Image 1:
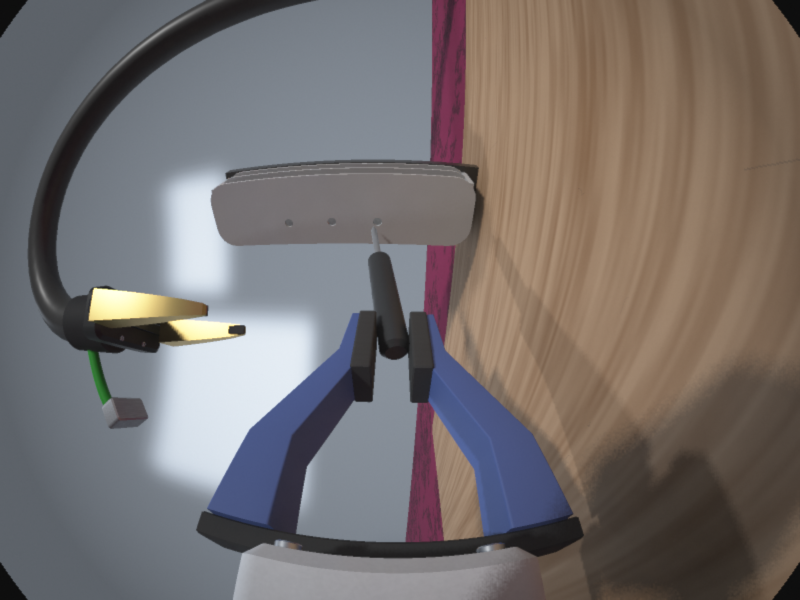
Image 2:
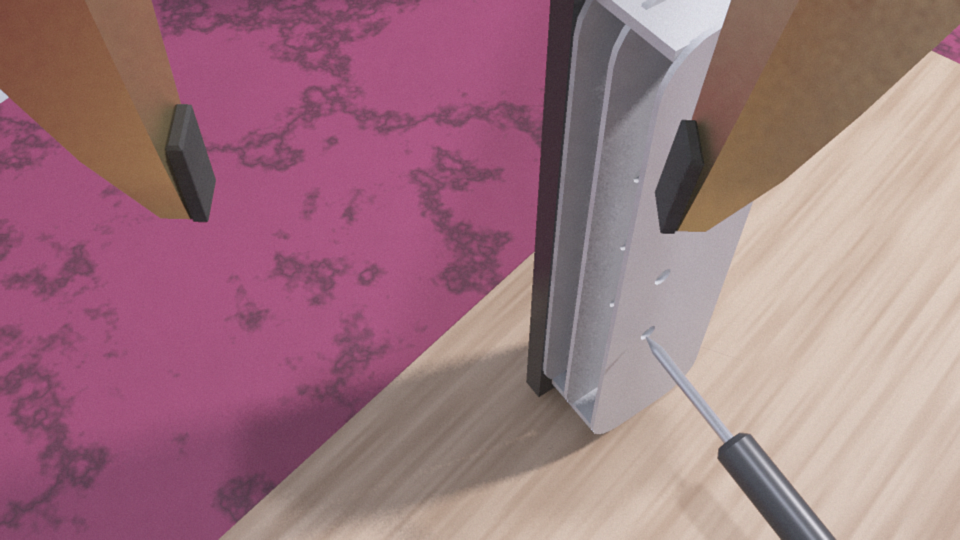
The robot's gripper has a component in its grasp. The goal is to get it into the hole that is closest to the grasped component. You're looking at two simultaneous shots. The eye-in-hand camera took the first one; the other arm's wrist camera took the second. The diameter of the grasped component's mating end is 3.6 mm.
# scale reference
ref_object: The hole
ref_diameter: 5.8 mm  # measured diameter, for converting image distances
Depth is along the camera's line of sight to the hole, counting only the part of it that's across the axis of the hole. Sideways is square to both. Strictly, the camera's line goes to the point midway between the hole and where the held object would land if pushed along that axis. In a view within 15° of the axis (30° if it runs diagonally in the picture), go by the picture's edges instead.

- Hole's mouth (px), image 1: (377, 221)
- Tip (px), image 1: (373, 226)
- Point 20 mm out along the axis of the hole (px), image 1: (375, 236)
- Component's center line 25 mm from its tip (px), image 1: (376, 246)
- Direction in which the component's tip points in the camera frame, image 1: [-0.15, -0.65, 0.75]
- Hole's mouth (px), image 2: (648, 332)
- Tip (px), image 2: (646, 336)
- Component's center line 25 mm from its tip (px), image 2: (698, 402)
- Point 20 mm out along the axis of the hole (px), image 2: (692, 379)
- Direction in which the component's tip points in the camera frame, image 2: [-0.55, -0.75, 0.37]
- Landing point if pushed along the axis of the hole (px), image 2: (642, 332)
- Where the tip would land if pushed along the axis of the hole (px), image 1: (373, 225)
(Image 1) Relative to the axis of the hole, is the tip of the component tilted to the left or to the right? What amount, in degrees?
8.5° left
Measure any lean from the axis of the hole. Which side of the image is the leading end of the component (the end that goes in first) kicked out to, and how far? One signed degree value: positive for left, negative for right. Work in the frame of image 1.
8.5°
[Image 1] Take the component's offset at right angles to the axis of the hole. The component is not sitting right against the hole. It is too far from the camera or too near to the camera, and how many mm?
Too far from the camera, by 3 mm.
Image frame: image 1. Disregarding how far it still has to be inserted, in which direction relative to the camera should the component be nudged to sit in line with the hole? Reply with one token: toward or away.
toward
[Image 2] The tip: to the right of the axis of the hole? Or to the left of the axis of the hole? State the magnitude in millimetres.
1 mm left
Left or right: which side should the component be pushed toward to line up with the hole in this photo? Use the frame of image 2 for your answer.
right
